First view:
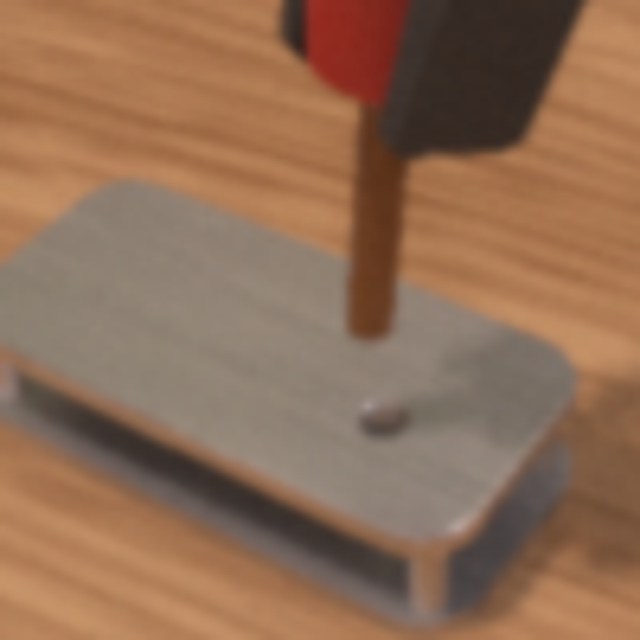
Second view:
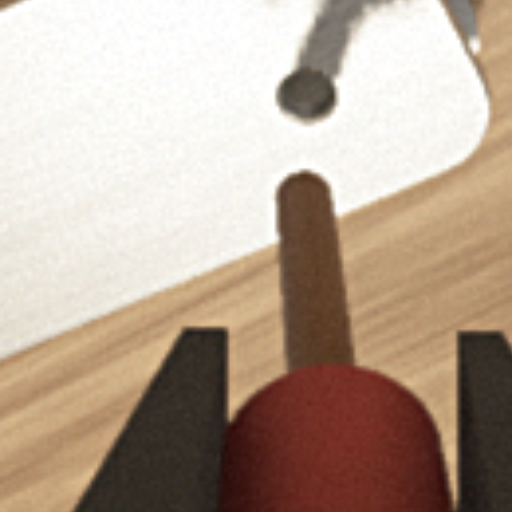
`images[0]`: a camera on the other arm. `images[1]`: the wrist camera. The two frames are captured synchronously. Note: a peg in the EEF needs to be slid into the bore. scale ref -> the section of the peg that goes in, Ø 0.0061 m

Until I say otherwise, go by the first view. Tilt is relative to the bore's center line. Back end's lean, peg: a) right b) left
a

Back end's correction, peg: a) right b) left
b

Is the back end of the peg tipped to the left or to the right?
right

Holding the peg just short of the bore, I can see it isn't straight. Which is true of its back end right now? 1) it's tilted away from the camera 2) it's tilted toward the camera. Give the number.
2

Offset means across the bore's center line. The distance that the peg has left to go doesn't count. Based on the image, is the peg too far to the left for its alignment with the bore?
Yes

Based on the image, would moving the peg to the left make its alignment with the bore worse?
Yes
